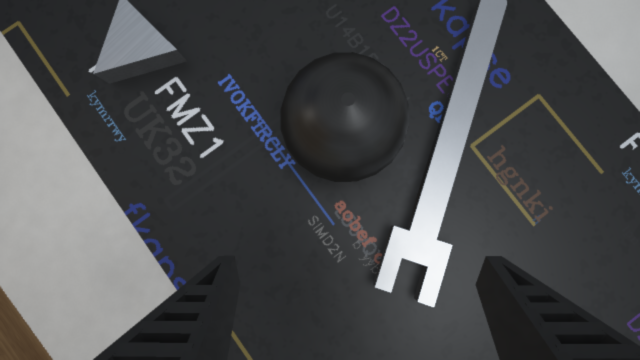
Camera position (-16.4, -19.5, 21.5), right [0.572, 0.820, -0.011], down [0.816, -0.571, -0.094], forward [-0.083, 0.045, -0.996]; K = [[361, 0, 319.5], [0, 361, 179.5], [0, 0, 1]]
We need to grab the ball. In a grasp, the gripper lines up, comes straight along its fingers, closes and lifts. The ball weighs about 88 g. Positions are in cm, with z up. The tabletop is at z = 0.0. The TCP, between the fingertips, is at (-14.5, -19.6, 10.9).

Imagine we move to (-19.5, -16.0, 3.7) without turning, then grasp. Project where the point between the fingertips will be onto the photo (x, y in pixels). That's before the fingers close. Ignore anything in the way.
(344, 123)

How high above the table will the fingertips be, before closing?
3.7 cm

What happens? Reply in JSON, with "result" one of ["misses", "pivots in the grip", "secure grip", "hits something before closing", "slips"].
{"result": "secure grip"}
